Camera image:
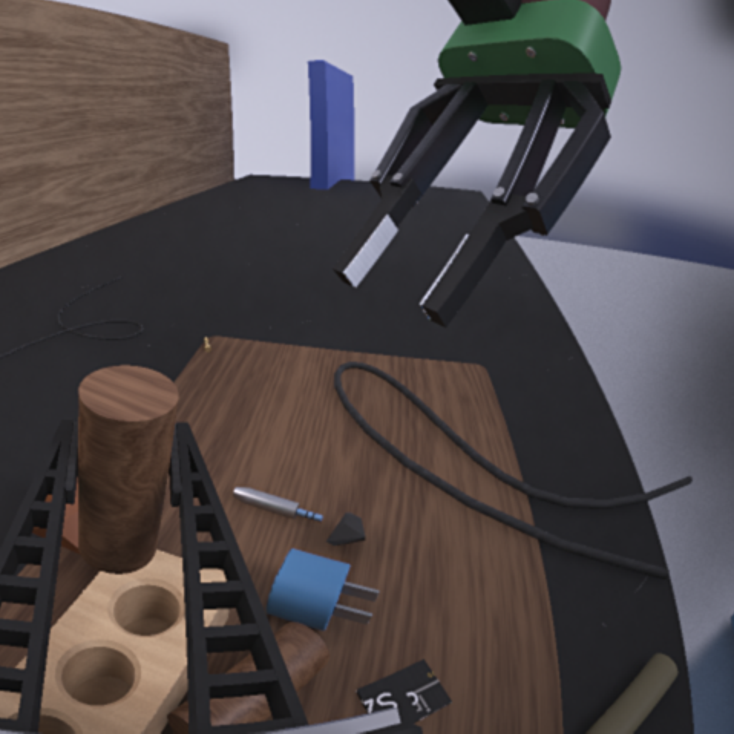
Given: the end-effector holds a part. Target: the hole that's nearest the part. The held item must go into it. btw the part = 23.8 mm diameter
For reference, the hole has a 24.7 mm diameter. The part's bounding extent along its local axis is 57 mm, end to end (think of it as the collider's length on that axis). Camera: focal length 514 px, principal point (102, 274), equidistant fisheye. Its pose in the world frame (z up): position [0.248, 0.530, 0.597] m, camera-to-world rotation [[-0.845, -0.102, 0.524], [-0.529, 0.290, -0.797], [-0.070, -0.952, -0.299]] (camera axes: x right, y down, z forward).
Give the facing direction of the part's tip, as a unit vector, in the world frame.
[0.12, 0.00, -0.99]
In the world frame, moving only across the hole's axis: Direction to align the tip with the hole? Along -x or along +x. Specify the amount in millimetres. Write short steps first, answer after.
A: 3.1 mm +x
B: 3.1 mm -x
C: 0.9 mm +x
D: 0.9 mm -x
Move right ≈ 8.4 mm, along [-0.85, -0.53, 0.00]
Move to the far side ≈ 7.6 mm, along [0.53, -0.85, 0.00]
x: 8.4 × -0.85 + 7.6 × 0.53 = -3.1 mm
Final answer: B
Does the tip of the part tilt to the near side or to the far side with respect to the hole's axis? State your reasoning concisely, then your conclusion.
Tip at (117, 543)
50 mm back along its center line: (127, 414)
If it were straight, that would be at (106, 408)
The difference has a component of 6.4 px to the near side
At about 2.17 px/mm, that's 6.4 / 2.17 = 2.9 mm
Its rear end leans asin(2.9 / 50) = 3° that way, so its tip points to the far side
Final answer: Far side
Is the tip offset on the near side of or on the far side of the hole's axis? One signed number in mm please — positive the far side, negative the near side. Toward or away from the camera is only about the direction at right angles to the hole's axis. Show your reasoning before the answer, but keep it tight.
Tip at (117, 543), hole at (146, 606)
Gap along the axis ≈ 45.8 mm
Pushed straight in, it lands at (124, 624)
Its miss has a component of 16.1 px to the near side
Scale that way ≈ 2.12 px/mm
Offset = 16.1 / 2.12 = 7.6 mm
Final answer: -7.6
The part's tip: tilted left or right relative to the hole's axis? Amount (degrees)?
Left, 6 deg
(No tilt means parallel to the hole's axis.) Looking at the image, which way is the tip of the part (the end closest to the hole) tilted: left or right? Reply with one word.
left
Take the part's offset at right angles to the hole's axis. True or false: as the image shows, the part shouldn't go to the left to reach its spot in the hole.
True
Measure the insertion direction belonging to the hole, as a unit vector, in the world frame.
[0.00, 0.00, -1.00]
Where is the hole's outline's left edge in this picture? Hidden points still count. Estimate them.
(113, 608)
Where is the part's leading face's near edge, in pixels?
(118, 574)
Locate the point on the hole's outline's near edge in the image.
(148, 632)
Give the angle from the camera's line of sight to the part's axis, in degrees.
39 deg
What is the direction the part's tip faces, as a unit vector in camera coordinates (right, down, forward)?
[-0.03, 0.93, 0.36]
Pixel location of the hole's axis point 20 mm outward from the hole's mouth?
(145, 574)
